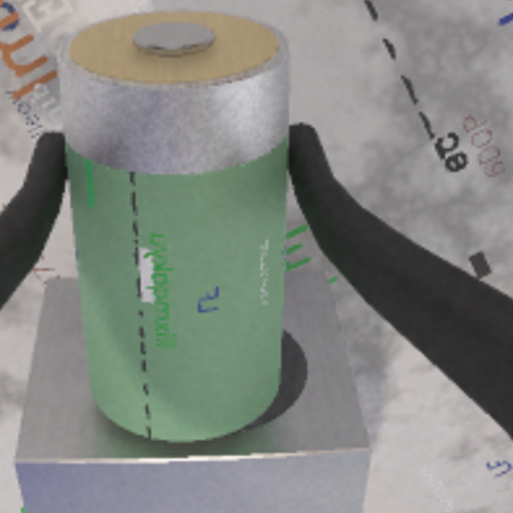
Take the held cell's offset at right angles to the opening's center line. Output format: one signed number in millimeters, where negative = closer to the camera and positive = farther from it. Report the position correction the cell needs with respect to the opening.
3.4

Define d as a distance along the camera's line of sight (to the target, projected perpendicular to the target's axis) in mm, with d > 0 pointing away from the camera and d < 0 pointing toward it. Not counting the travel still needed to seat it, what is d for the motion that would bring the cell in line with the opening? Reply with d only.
3.4

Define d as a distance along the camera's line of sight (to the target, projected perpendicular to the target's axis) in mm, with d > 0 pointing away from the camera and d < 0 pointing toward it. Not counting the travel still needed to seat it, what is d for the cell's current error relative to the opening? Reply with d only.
-3.4

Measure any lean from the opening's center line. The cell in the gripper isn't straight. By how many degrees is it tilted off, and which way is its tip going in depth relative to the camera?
2°, tip toward the camera

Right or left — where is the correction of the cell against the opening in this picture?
Right

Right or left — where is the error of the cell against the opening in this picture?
Left
